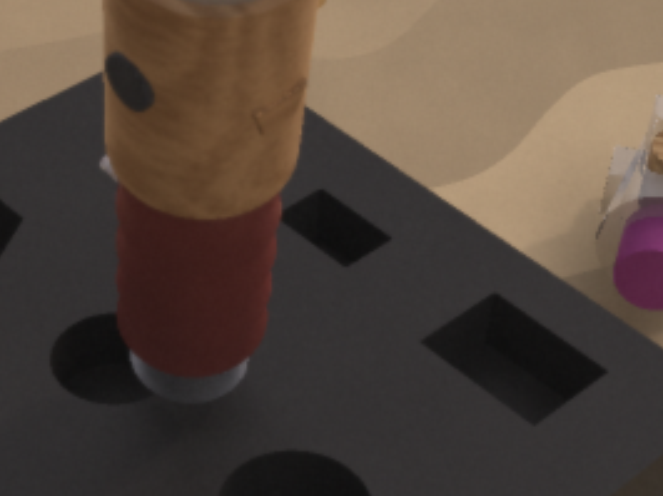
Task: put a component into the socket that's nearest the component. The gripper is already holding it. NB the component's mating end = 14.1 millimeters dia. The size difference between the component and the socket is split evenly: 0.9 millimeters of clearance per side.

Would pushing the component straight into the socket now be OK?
No. Tilt the component's rear end 13° to the far side, pivoting on its tip. Shift the component 9.0 mm left and 4.4 mm to the far side. Then guide it straight in.
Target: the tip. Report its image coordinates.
[189, 355]
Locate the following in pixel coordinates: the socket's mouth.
[115, 357]
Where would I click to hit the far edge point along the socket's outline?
[115, 312]
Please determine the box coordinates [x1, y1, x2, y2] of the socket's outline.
[49, 312, 179, 404]
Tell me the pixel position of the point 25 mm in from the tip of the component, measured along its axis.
[197, 230]
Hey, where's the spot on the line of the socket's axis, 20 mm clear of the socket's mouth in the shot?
[110, 233]
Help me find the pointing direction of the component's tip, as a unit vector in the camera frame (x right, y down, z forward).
[-0.07, 0.49, 0.87]
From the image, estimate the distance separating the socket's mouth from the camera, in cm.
21.4 cm
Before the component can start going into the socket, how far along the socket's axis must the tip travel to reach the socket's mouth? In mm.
4.6 mm
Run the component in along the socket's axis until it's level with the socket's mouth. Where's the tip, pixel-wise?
[189, 382]
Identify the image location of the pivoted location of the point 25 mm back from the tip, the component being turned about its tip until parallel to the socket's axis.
[190, 191]
